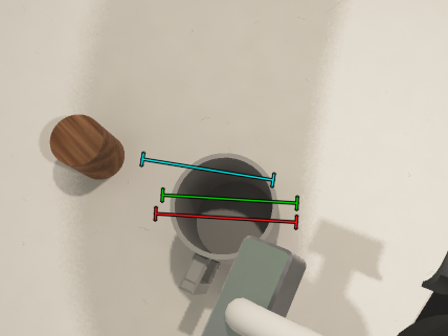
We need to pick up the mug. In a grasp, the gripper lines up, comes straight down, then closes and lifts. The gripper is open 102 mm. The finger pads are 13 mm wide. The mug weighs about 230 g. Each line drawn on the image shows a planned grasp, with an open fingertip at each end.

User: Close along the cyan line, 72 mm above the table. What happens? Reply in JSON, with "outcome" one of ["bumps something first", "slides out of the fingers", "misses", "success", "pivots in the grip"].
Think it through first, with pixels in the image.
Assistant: Open fingertips: (142, 159) and (273, 180)
Way in: a finger hits the mug at (270, 181).
Answer: {"outcome": "bumps something first"}
